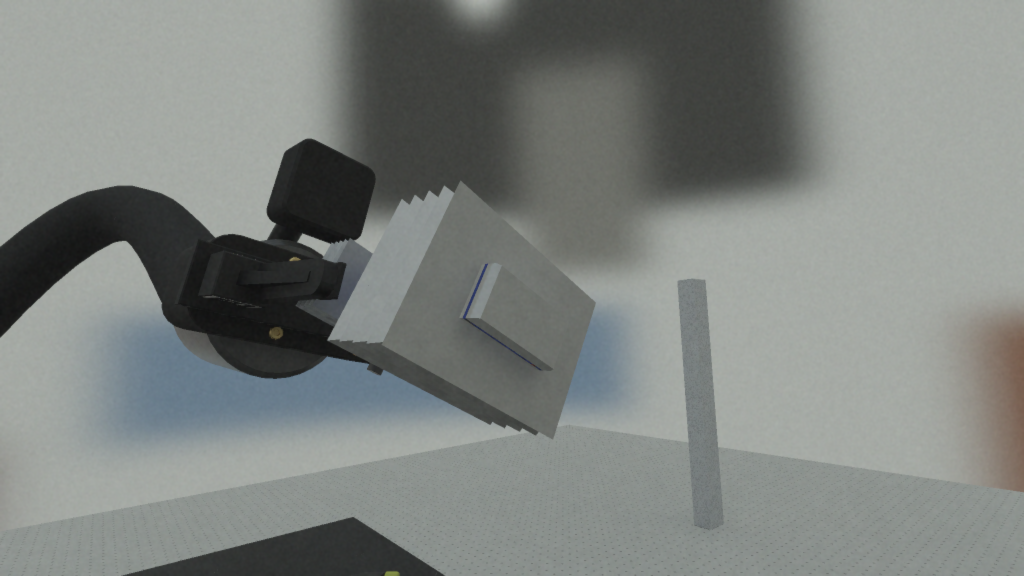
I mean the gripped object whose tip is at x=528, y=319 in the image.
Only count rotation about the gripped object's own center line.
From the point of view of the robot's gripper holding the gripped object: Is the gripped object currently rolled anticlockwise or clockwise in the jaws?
Anticlockwise
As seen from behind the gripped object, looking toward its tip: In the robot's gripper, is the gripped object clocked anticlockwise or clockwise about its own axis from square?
Anticlockwise
